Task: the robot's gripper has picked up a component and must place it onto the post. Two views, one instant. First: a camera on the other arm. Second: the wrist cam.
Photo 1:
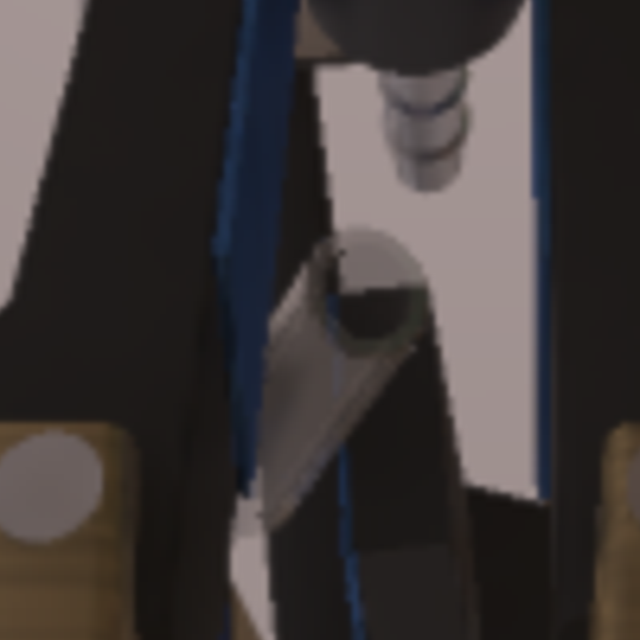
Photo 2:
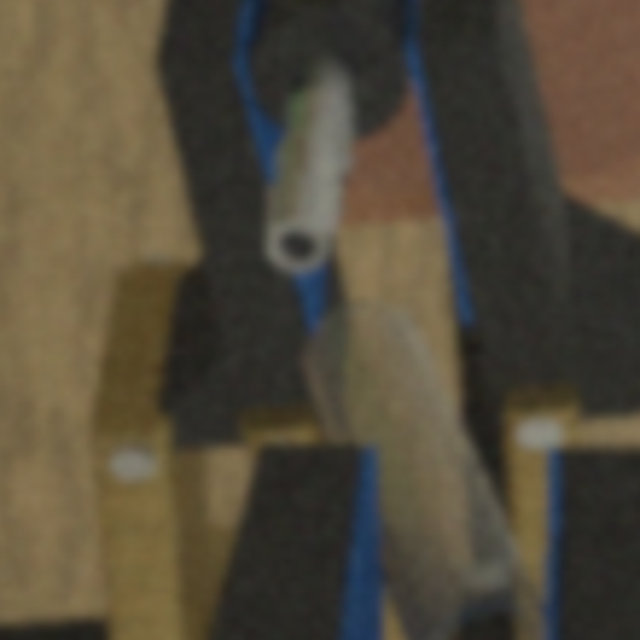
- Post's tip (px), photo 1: (428, 160)
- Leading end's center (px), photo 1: (368, 291)
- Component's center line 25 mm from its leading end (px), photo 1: (273, 432)
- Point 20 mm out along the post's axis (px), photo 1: (436, 291)
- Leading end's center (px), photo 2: (360, 346)
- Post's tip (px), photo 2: (297, 246)
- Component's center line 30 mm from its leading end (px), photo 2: (471, 615)
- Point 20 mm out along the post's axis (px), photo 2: (263, 424)
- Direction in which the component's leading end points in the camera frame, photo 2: [-0.31, -0.42, 0.85]
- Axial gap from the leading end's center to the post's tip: 2.8 mm
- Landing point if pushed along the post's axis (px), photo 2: (363, 322)
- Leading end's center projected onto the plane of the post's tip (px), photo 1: (366, 272)
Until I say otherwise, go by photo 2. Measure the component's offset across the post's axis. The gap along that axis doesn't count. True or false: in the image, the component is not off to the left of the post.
True
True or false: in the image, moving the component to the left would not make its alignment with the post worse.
True
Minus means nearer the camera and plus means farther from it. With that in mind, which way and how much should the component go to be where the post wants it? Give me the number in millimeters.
-6.2 mm
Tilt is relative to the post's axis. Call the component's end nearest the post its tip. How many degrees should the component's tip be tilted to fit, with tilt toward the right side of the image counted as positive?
18°
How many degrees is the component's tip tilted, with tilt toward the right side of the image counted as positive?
-18°
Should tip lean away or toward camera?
toward
